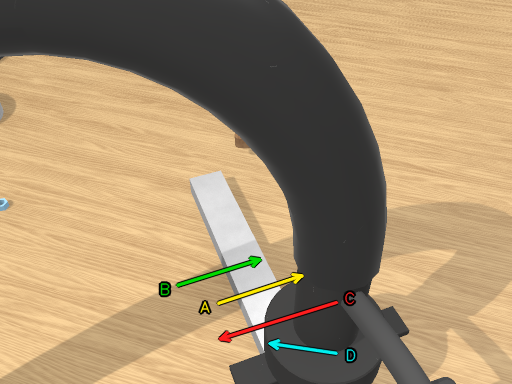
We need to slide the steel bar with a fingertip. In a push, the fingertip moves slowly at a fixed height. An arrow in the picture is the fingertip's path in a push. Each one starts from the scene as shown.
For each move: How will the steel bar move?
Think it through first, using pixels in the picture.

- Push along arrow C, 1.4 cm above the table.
Center of mass: (241, 258)
Path: (336, 302) to (220, 338)
Looking along the push, its line passes 7.8 cm left of the center of mass.
Pushing on the left turns it clockwise.
Answer: It slides, and turns clockwise by about 30° (seen from above).

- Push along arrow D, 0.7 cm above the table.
Center of mass: (241, 258)
Path: (336, 353) to (270, 343)
Looking along the push, its line passes 8.4 cm left of the center of mass.
Pushing on the left turns it clockwise.
Answer: It slides, and turns clockwise by about 15° (seen from above).
